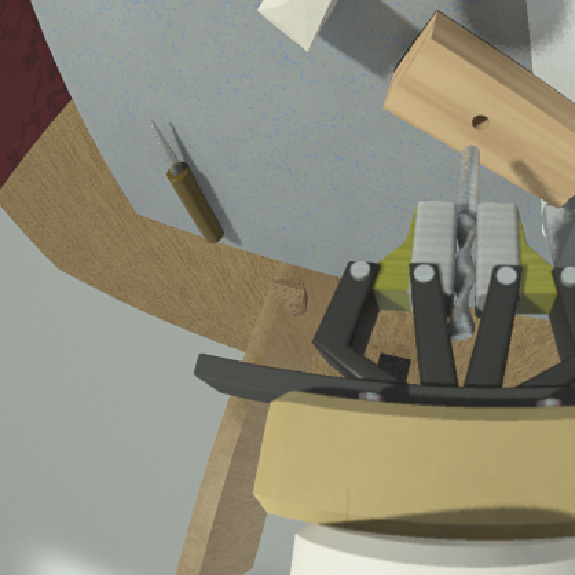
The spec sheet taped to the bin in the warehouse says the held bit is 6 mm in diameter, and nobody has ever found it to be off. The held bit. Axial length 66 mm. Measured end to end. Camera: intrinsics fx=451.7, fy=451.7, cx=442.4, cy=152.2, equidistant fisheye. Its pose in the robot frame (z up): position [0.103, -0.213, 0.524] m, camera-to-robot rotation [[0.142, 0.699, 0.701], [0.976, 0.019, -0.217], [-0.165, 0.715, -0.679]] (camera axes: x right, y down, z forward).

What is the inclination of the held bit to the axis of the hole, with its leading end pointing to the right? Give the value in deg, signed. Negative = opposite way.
1

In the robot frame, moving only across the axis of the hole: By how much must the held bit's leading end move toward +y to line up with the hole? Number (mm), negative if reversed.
3.1
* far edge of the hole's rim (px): (480, 130)
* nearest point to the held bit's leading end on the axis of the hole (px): (481, 157)
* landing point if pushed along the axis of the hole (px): (471, 117)

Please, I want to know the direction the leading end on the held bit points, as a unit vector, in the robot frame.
[0.11, -0.10, -0.99]
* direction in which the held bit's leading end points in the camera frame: [0.08, -0.63, 0.77]

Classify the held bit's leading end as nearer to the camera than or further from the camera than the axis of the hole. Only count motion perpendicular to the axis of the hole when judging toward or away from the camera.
nearer

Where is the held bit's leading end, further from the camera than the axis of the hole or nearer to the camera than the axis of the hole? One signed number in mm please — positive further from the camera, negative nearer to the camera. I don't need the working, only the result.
-2.4

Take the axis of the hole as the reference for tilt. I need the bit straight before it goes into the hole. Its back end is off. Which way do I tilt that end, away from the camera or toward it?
Toward the camera.

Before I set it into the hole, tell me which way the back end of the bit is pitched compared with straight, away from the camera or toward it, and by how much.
Away from the camera by 2°

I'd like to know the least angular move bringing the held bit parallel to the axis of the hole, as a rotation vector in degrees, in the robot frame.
[-1, -2, 0]
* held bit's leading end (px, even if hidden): (471, 151)
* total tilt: 2 deg
